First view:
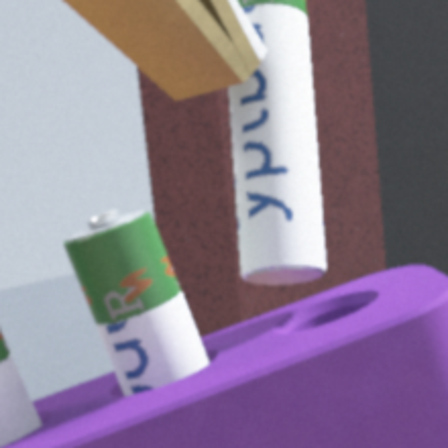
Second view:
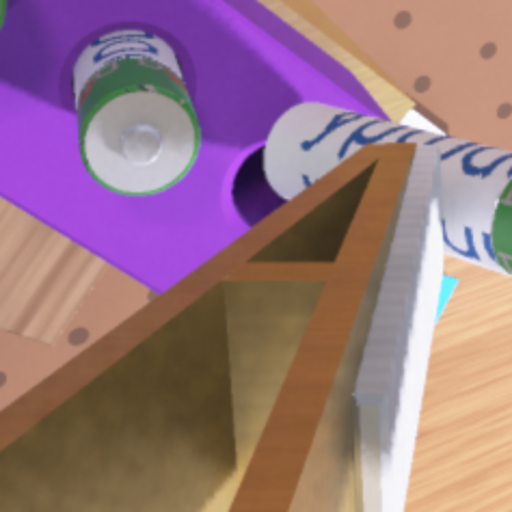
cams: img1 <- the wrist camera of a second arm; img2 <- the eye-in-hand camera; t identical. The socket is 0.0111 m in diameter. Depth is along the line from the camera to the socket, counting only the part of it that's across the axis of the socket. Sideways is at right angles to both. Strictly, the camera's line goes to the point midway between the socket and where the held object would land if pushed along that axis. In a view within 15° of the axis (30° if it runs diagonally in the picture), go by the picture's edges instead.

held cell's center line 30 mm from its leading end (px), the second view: x=504, y=210
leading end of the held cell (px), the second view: x=303, y=150
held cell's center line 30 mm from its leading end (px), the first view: x=267, y=48
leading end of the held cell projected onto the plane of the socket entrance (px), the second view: x=295, y=136

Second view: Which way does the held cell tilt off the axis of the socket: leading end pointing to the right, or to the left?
left

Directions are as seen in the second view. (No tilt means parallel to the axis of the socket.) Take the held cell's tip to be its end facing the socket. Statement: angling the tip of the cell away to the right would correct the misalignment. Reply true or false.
true
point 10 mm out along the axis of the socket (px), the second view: x=300, y=226
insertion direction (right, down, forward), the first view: [0.31, 0.92, 0.25]
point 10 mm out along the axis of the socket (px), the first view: x=298, y=234
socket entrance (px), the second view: x=284, y=192

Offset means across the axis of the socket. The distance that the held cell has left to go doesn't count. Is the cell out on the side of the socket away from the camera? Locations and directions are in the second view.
No

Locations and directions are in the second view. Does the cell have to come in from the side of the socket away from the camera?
No
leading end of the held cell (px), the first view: x=284, y=276
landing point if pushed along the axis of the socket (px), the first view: x=297, y=312
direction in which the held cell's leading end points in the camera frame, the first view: [0.09, 0.99, -0.15]
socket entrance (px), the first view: x=326, y=311

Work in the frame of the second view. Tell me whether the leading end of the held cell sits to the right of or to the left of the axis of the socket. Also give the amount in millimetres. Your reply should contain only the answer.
right, 3.8 mm

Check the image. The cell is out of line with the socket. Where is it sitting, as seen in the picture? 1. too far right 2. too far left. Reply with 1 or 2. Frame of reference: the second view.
1

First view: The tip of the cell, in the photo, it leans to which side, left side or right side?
left

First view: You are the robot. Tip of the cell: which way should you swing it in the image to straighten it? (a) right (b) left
a
